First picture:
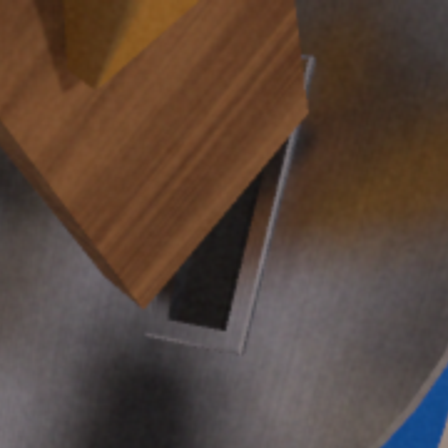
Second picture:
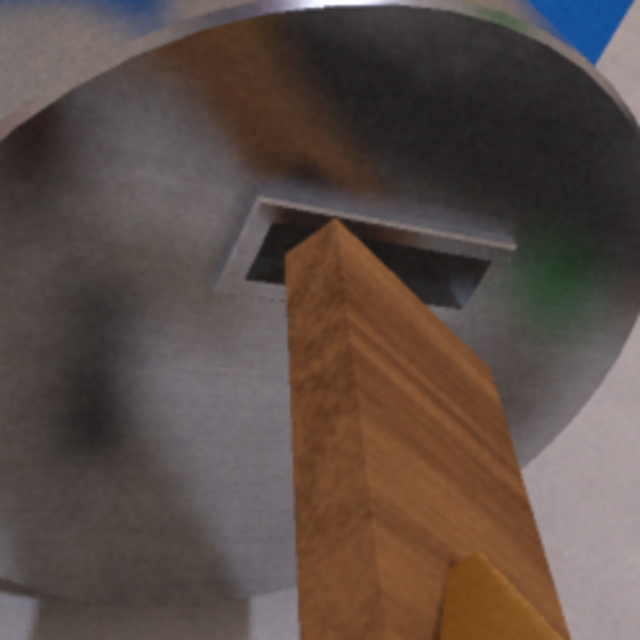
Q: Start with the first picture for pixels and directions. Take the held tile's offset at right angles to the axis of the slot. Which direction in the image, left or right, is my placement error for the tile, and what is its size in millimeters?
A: Left, 1.1 mm
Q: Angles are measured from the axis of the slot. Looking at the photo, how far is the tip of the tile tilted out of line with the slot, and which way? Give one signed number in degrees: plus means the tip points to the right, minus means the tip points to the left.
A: -3°
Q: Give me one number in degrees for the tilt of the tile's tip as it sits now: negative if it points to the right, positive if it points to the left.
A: +3°
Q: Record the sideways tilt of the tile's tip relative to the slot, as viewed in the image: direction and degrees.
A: Left, 3°
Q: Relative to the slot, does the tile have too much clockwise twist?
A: Yes.
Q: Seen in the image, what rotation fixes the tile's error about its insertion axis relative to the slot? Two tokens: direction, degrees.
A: anticlockwise 27
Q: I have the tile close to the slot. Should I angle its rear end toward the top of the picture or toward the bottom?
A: Bottom
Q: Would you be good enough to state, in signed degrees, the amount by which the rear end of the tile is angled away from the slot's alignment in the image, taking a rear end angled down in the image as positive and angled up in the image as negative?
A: -13°
